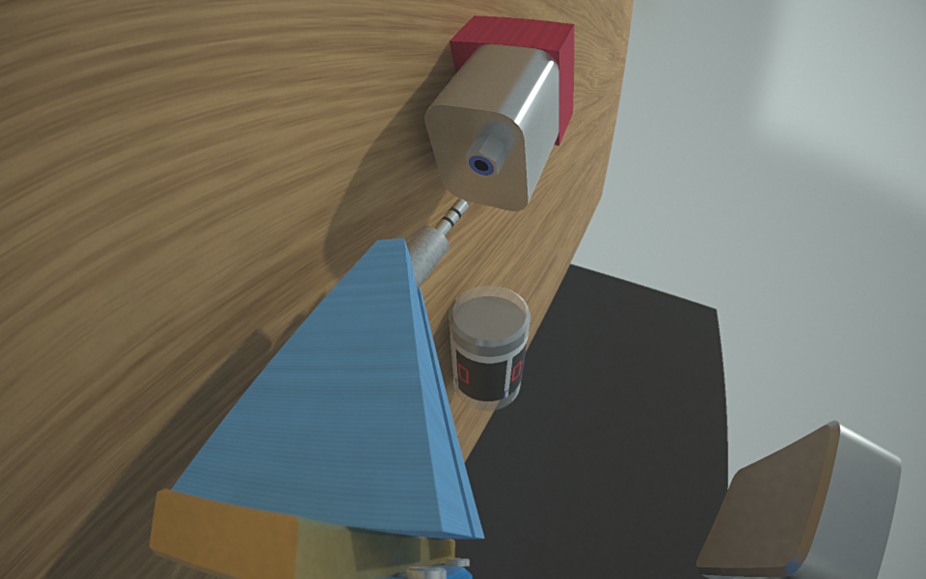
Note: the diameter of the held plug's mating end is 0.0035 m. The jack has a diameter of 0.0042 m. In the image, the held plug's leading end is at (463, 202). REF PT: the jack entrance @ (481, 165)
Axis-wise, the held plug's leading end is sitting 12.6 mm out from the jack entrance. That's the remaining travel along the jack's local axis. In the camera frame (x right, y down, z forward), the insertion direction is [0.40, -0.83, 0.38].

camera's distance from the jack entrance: 11.3 cm
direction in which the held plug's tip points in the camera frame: [0.51, -0.73, 0.46]
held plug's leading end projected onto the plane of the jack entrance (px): (481, 169)
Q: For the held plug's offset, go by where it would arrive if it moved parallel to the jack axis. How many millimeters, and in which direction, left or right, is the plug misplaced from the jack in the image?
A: 0.7 mm, right
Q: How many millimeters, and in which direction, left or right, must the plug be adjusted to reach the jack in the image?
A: 0.7 mm, left
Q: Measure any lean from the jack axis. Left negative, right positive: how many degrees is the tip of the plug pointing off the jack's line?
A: 8°
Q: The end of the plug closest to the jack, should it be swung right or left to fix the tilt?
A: It should be swung left.
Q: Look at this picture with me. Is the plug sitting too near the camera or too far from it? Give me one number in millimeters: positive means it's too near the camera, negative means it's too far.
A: -1.4 mm
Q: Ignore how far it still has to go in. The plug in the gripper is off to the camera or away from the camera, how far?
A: Away from the camera, 1.4 mm.
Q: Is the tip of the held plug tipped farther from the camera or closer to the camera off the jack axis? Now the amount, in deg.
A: farther, 4°
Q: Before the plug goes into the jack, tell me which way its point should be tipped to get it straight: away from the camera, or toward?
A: Toward
